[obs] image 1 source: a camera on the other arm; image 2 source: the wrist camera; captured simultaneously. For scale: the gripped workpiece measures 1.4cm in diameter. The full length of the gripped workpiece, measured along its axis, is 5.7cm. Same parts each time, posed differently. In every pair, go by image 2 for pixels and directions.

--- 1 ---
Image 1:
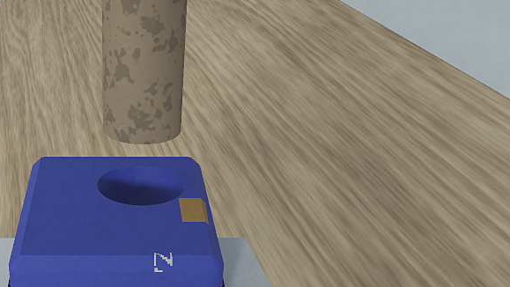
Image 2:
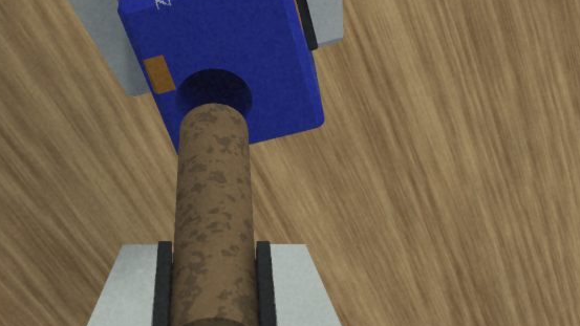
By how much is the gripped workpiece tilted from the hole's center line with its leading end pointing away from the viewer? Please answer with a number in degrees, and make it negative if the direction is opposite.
0
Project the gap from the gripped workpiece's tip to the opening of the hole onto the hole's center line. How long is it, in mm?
11.2 mm

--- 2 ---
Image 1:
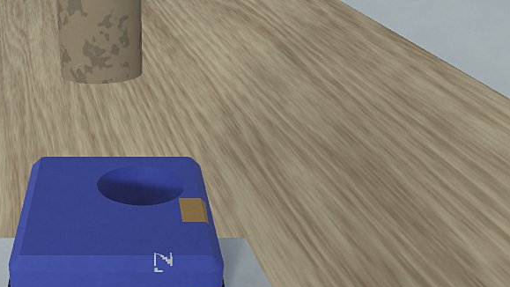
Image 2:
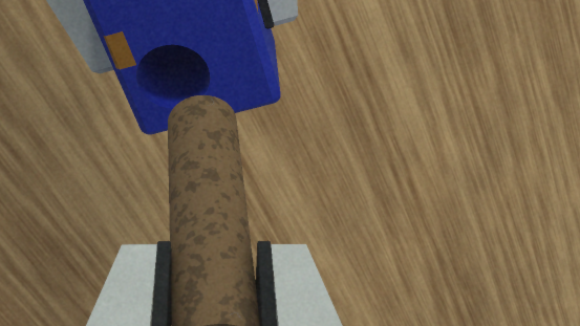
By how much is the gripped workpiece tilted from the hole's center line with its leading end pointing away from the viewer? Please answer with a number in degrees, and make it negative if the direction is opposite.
-3
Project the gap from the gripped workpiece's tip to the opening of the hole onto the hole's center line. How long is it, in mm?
21.7 mm
